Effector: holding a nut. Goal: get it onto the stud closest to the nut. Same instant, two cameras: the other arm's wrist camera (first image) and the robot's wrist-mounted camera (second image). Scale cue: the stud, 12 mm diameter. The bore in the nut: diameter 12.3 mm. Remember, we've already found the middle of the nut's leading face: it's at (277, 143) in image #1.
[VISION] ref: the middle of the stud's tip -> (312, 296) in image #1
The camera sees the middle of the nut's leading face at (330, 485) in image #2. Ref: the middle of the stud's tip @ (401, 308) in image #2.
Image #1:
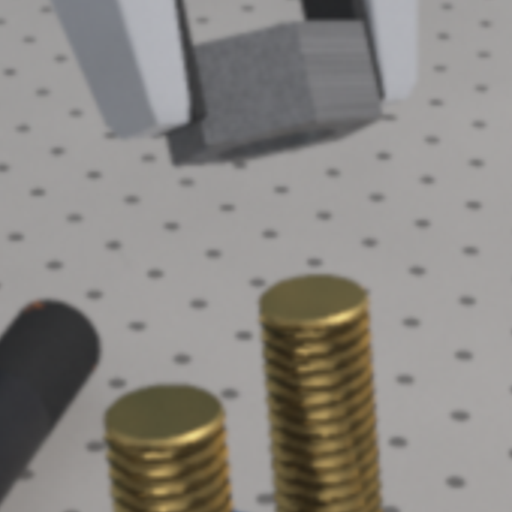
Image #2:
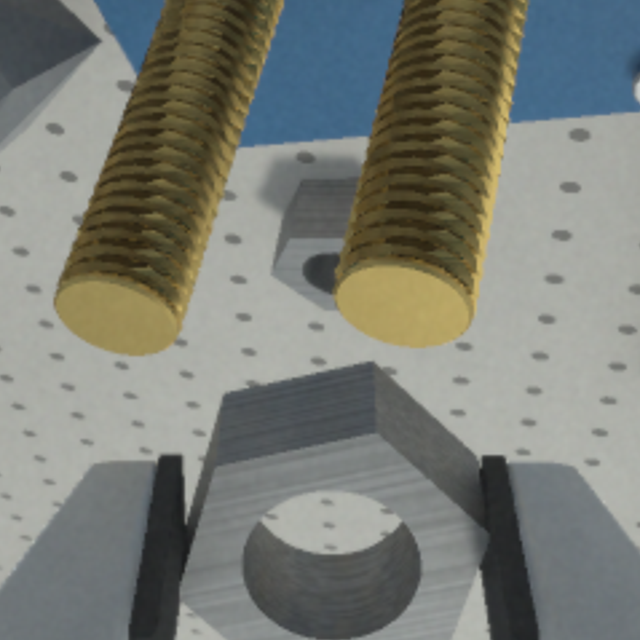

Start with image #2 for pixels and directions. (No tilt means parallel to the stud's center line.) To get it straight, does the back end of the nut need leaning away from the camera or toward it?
Away from the camera
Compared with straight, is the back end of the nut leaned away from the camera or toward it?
Toward the camera
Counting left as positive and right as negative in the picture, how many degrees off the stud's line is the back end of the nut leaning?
-7°
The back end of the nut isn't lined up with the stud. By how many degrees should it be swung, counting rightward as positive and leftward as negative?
-7°
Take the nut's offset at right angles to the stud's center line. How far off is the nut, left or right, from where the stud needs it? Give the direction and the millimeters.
2.5 mm left
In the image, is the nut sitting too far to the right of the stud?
No
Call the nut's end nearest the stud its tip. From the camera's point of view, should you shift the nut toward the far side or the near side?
The far side
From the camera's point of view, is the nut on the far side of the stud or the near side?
The near side
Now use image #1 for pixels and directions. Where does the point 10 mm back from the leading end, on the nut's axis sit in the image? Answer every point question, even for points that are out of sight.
(256, 48)
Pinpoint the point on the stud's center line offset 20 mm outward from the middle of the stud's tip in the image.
(299, 118)
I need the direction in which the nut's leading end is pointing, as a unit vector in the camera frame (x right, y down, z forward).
[0.20, 0.97, -0.17]
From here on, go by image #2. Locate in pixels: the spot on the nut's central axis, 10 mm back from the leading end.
(331, 565)
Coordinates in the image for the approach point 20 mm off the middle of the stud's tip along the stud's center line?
(356, 523)
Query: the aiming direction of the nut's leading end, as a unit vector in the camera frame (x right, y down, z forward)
[0.06, -0.38, 0.92]
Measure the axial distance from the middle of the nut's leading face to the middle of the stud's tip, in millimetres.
17.7
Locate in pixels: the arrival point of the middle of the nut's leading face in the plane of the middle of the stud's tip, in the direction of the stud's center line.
(373, 296)
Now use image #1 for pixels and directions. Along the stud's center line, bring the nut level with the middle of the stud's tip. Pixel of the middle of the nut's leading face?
(289, 301)
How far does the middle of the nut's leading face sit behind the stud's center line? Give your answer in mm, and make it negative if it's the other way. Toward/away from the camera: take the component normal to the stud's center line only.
-0.7
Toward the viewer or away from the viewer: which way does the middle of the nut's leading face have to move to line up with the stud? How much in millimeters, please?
0.7 mm away
